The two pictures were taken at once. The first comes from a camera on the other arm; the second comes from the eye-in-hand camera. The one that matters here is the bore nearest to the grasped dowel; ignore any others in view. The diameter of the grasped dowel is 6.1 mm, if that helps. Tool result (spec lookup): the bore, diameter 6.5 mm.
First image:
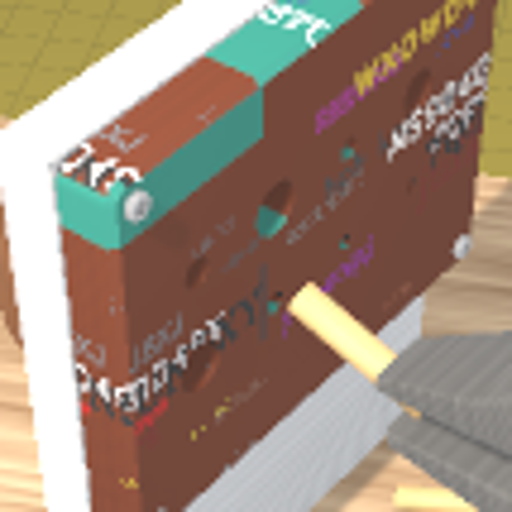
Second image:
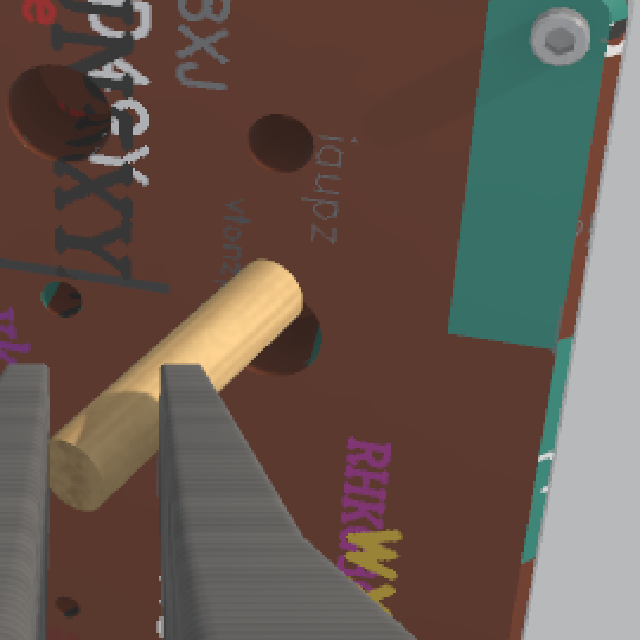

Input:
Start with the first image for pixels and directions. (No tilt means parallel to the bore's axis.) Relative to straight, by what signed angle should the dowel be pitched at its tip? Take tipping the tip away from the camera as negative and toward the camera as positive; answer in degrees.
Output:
-16°

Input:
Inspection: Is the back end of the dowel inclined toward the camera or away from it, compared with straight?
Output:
The back end is inclined 16° away from the camera.

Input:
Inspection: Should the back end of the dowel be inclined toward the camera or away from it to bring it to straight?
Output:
The back end should be inclined 16° toward the camera.

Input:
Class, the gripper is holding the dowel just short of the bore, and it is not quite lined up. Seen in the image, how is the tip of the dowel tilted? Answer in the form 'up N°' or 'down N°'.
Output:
up 13°

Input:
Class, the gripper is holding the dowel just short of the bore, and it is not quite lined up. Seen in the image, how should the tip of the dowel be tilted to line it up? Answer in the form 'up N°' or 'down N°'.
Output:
down 13°

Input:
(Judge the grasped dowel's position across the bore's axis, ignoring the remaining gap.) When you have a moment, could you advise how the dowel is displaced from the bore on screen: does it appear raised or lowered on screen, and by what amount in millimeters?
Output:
Raised, 4 mm

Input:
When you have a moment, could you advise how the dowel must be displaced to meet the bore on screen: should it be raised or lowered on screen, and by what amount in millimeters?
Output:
Lowered, 4 mm
